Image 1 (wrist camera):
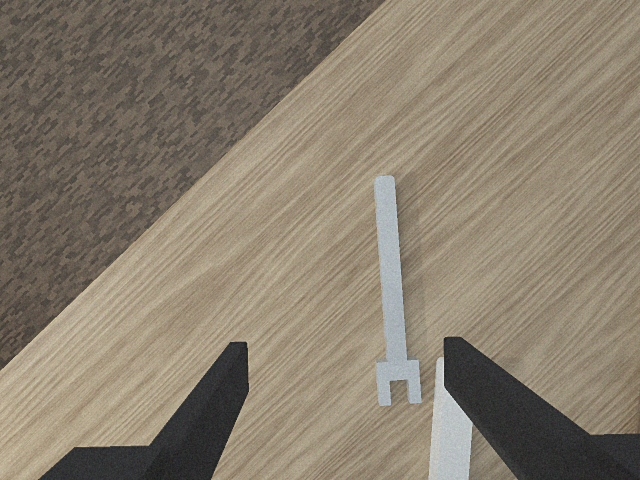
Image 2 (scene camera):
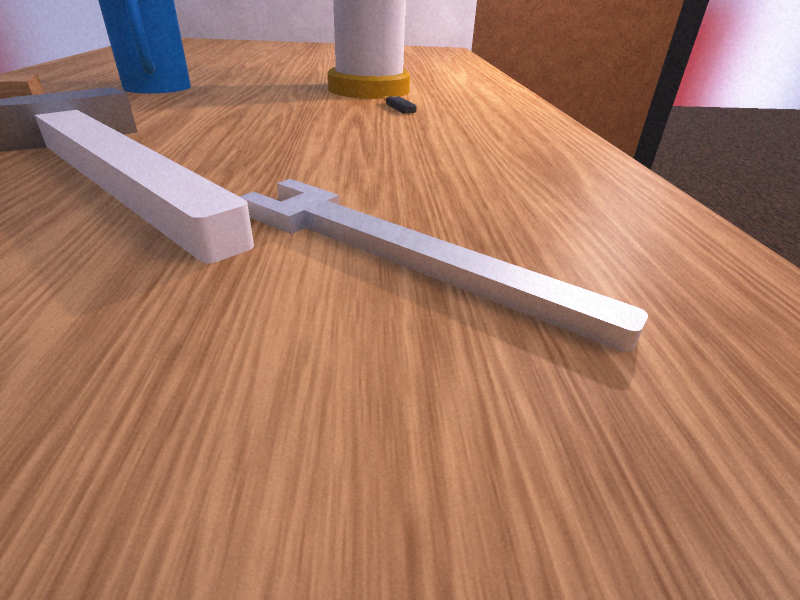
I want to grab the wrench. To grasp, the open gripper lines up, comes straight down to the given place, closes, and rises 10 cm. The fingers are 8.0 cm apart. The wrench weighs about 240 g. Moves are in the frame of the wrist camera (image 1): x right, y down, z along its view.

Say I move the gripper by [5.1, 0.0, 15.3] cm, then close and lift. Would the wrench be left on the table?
No

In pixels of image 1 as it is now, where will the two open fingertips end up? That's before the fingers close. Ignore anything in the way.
[346, 303] and [443, 301]

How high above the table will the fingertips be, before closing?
0.6 cm

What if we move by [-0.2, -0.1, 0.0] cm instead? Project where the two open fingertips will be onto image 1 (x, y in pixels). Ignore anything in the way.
[243, 363] and [437, 358]

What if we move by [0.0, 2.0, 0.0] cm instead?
[248, 414] and [443, 409]

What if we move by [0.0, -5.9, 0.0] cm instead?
[248, 223] and [443, 218]

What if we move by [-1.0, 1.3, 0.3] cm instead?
[226, 395] and [418, 391]

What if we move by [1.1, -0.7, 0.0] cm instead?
[275, 349] and [469, 345]

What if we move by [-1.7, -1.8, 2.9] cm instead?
[224, 309] and [387, 305]

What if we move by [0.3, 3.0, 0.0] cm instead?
[256, 439] and [451, 434]

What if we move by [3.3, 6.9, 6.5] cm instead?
[326, 445] and [462, 442]
